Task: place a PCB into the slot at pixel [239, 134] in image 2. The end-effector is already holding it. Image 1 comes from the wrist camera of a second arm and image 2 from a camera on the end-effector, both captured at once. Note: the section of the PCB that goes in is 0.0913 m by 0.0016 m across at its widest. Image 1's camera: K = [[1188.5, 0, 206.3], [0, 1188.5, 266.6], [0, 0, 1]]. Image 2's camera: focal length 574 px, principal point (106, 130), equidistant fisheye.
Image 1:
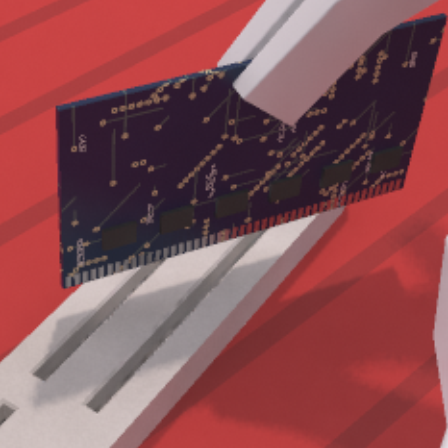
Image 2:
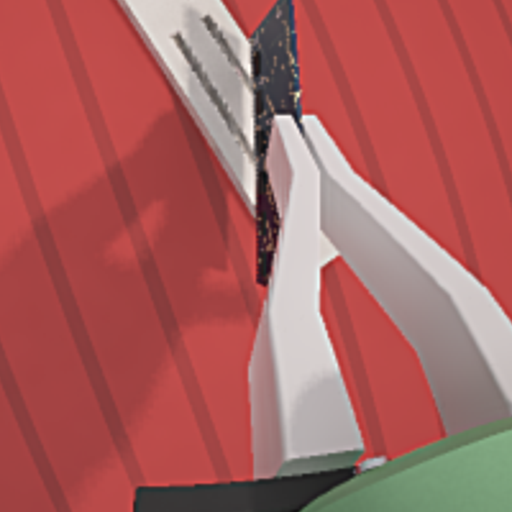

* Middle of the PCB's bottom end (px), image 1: (240, 234)
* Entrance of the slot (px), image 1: (208, 282)
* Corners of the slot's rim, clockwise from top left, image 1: (297, 178), (308, 184), (99, 409), (87, 401)
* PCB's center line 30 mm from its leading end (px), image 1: (253, 139)
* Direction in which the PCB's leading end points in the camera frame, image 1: [-0.07, 0.68, 0.73]
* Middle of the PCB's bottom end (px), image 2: (256, 158)
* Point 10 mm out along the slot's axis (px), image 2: (245, 130)
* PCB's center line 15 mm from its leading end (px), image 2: (266, 153)
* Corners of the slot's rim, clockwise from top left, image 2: (171, 36), (179, 32), (303, 232), (296, 237)
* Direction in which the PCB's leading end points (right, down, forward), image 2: [0.01, 0.14, 0.99]
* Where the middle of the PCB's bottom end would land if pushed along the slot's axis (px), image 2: (250, 160)
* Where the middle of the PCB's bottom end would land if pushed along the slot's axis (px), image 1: (237, 259)
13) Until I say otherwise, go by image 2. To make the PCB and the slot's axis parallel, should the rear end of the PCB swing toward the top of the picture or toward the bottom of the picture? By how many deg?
Down, 0.9°
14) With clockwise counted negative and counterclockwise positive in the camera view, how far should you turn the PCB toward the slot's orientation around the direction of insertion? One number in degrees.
+31.2°
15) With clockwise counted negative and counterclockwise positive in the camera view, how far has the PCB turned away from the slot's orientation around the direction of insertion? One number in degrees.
-31.2°
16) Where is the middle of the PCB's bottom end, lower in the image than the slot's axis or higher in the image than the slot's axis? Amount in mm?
Lower, 10.0 mm
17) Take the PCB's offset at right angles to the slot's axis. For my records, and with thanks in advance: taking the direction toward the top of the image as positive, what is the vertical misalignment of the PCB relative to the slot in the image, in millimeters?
-10.0 mm
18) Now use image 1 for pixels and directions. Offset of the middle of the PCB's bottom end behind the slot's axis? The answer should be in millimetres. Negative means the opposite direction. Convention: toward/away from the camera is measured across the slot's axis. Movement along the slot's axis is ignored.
8.9
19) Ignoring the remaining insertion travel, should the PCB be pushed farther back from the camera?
No.
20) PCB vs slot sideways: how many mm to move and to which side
6.3 mm, left
